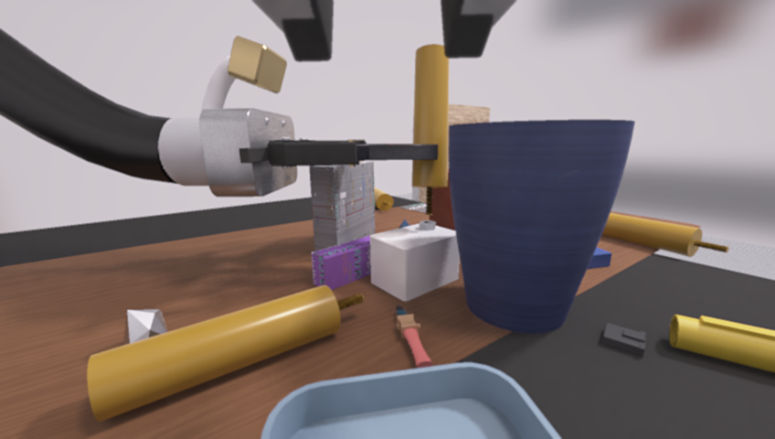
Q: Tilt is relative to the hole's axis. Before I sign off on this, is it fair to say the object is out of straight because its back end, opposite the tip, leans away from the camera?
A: Yes
